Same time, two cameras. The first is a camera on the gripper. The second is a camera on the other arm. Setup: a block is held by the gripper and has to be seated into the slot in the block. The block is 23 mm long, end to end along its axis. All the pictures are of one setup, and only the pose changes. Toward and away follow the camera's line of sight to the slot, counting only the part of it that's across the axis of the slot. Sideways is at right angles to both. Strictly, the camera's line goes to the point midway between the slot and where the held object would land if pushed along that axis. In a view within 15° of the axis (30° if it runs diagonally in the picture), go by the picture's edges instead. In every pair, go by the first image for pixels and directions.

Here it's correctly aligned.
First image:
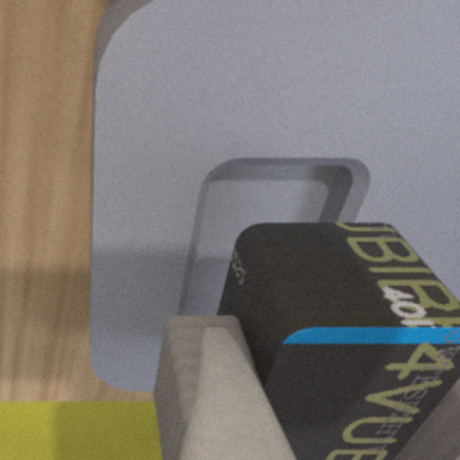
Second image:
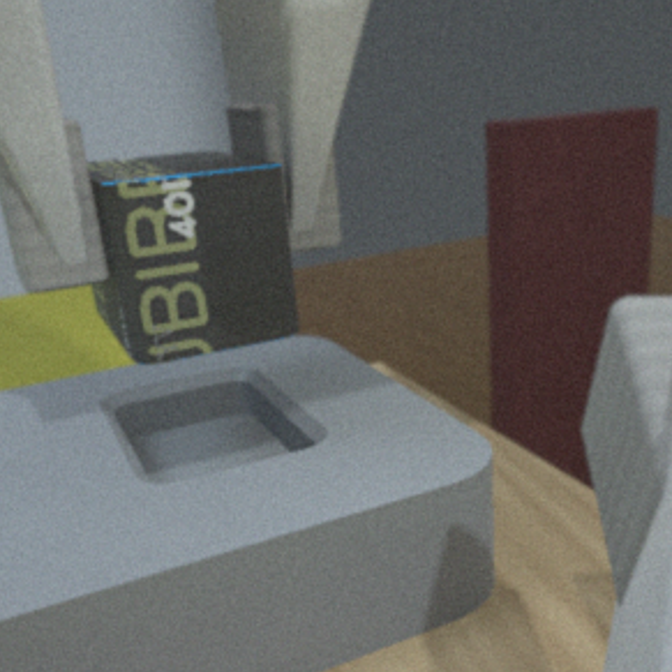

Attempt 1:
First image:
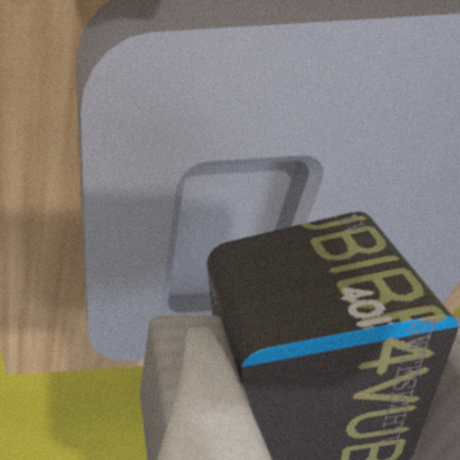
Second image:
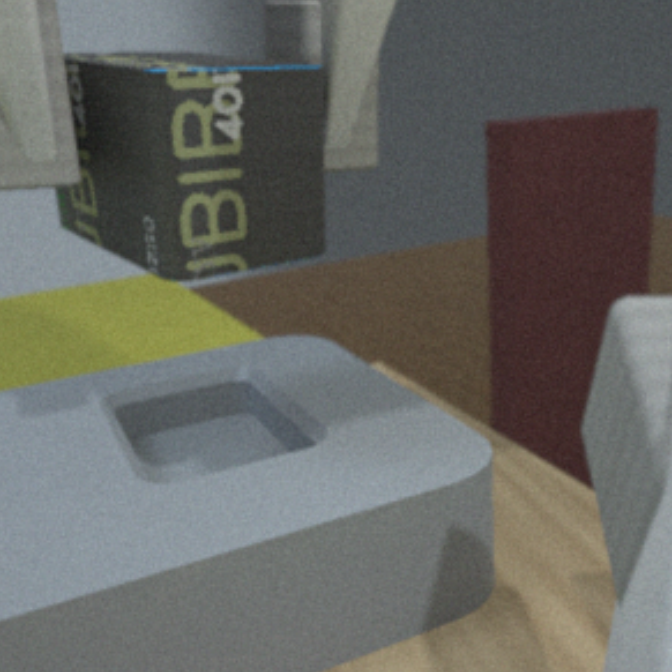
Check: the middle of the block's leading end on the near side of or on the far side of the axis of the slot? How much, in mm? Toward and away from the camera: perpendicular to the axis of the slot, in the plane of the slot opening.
Near side, 6.6 mm
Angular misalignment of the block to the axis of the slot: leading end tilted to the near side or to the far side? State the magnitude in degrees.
Far side, 5.8 deg

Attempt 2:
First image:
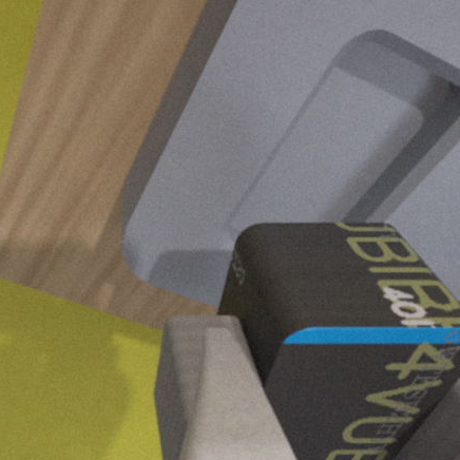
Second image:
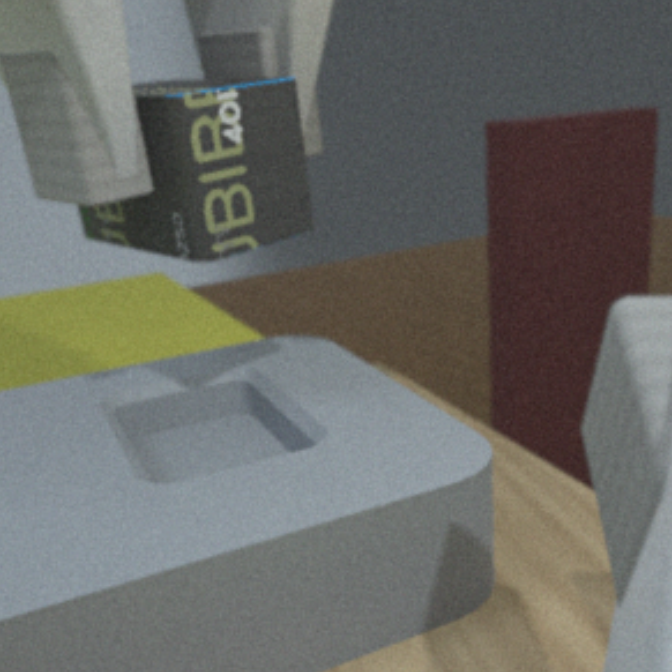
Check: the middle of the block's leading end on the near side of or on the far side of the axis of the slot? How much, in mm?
Far side, 3.3 mm

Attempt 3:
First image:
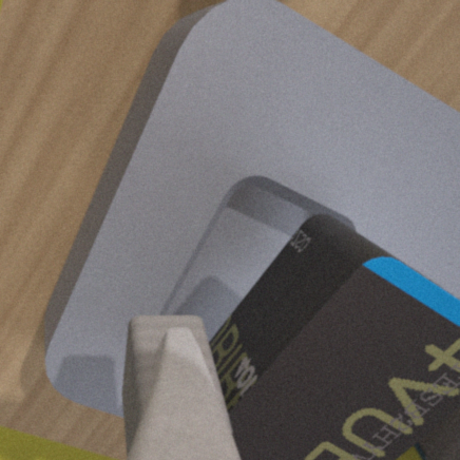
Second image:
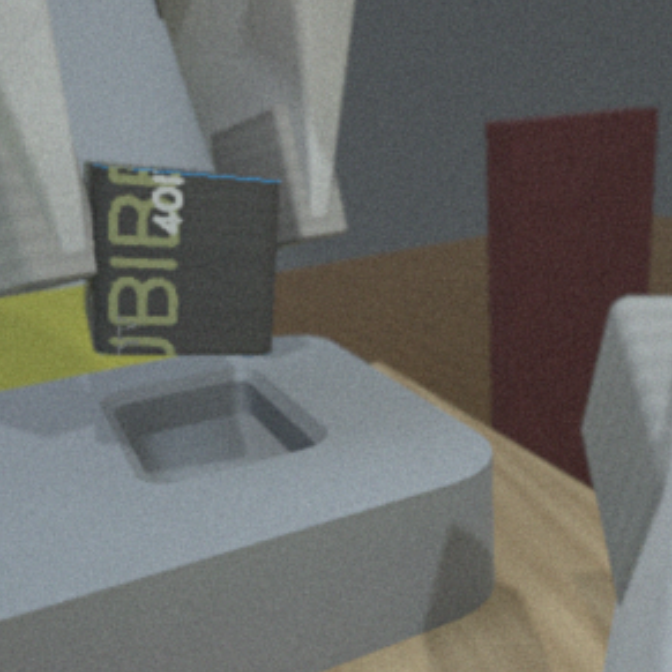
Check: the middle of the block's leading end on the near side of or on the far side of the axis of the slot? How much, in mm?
Far side, 2.8 mm
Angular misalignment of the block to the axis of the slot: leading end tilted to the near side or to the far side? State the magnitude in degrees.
Far side, 9.2 deg

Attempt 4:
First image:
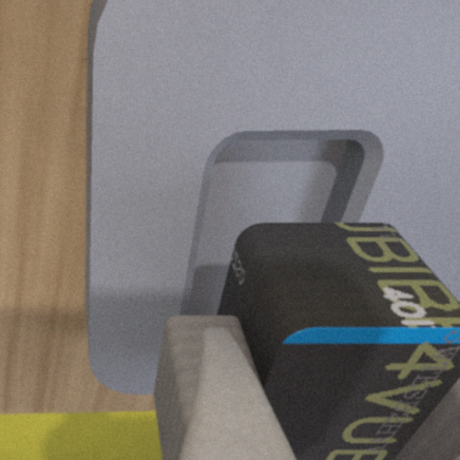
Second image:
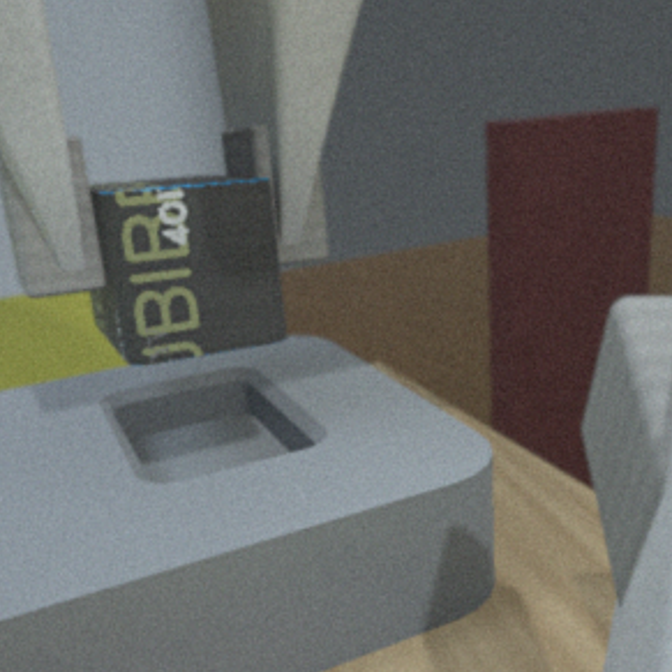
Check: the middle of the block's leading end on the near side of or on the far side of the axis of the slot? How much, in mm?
Far side, 4.5 mm
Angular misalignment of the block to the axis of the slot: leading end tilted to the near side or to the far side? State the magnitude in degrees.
Near side, 1.8 deg

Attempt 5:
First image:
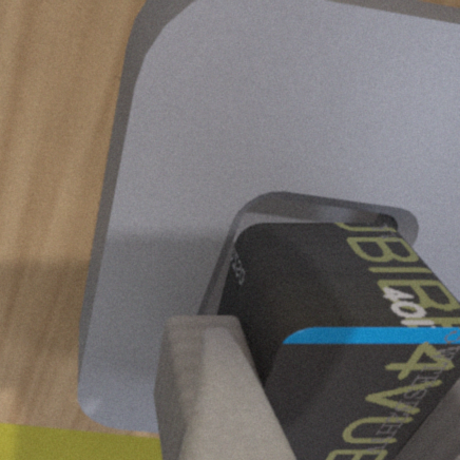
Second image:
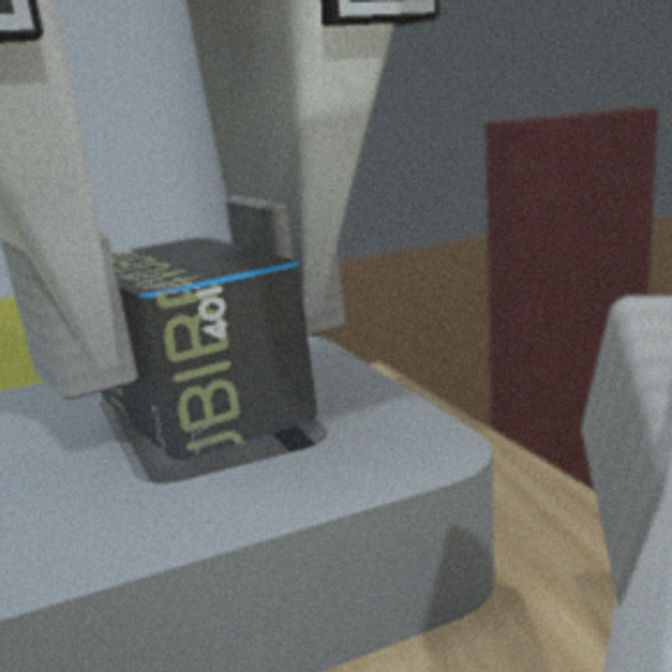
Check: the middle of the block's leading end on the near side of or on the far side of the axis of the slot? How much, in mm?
0.0 mm
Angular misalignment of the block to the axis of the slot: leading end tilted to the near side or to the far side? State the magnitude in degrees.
Near side, 1.2 deg
